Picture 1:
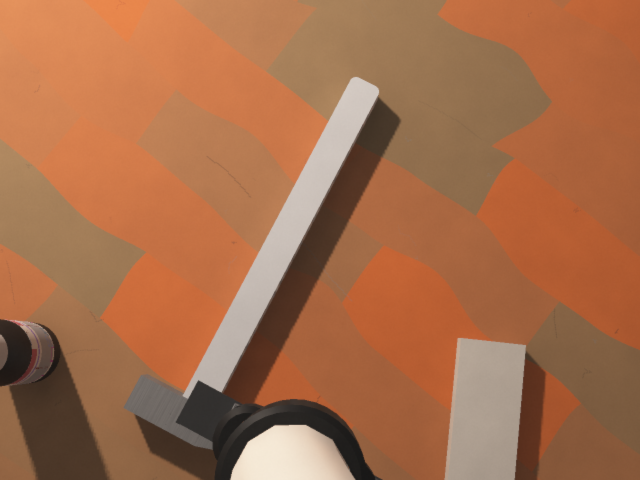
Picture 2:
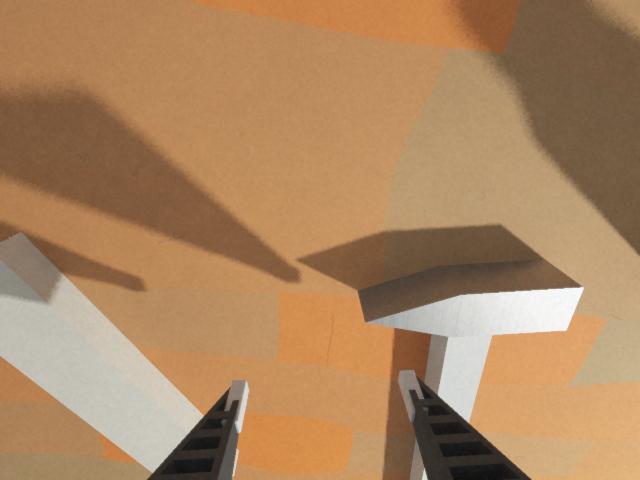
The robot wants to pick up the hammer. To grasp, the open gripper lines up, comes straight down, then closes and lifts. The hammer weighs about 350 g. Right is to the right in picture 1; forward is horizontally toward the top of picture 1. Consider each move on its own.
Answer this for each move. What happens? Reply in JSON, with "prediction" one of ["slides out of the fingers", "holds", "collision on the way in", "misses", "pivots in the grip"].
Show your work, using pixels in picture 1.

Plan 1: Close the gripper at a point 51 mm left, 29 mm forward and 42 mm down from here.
Open fingertips: (182, 373) and (266, 419)
Their height above the table: -7 mm
Way in: a finger hits the table at (176, 366).
Answer: {"prediction": "collision on the way in"}

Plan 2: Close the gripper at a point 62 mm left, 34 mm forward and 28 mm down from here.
Open fingertips: (161, 367) and (247, 413)
Their height above the table: 7 mm
Way in: clear.
The fingers overlap it by 10 mm from their tips.
Width at the pads: 20 mm
Once gripped, the pads press on it head-on.
Weight: about 350 g
Center of mass: (200, 390), 2 mm horizontally from the middle of where it's gripped
The pads can hold that.
Answer: {"prediction": "holds"}

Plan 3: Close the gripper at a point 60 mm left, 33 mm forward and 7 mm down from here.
Open fingertips: (160, 370) and (248, 417)
Their height above the table: 28 mm
Way in: clear.
Between the pads: nothing. They close 11 mm short of it.
Answer: {"prediction": "misses"}

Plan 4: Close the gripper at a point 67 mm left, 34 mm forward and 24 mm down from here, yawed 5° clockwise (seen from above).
Open fingertips: (155, 362) and (236, 416)
Their height above the table: 11 mm
Way in: clear.
The fingers overlap it by 6 mm from their tips.
Width at the pads: 21 mm
Once gripped, the pads press on it about 5° from head-on.
Weight: about 350 g
Center of mass: (200, 390), 2 mm horizontally from the middle of where it's gripped
The pads can hold that.
Answer: {"prediction": "holds"}

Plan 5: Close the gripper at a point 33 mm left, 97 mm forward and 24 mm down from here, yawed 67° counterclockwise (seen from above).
Open fingertips: (211, 322) and (287, 261)
Their height above the table: 12 mm
Way in: a finger hits the hammer at (290, 252).
Answer: {"prediction": "collision on the way in"}

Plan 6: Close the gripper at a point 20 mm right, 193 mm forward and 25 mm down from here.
Open fingertips: (289, 126) and (373, 170)
Their height above the table: 10 mm
Way in: clear.
The fingers overlap it by 7 mm from their tips.
Width at the pads: 20 mm
Once gripped, the pads press on it head-on.
Weight: about 350 g
Center of mass: (200, 390), 180 mm horizontally from the middle of where it's gripped
That's more twist than the pads can resist.
Answer: {"prediction": "pivots in the grip"}

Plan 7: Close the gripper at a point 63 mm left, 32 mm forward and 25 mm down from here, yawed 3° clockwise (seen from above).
Open fingertips: (160, 368) and (243, 419)
Their height above the table: 11 mm
Way in: clear.
The fingers overlap it by 7 mm from their tips.
Width at the pads: 20 mm
Once gripped, the pads press on it head-on.
Weight: about 350 g
Center of mass: (200, 390), 2 mm horizontally from the middle of where it's gripped
The pads can hold that.
Answer: {"prediction": "holds"}

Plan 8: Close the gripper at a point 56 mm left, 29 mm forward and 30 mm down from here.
Open fingertips: (171, 375) and (256, 421)
Their height above the table: 6 mm
Way in: clear.
The fingers overlap it by 12 mm from their tips.
Width at the pads: 20 mm
Once gripped, the pads press on it head-on.
Weight: about 350 g
Center of mass: (200, 390), 2 mm horizontally from the middle of where it's gripped
The pads can hold that.
Answer: {"prediction": "holds"}
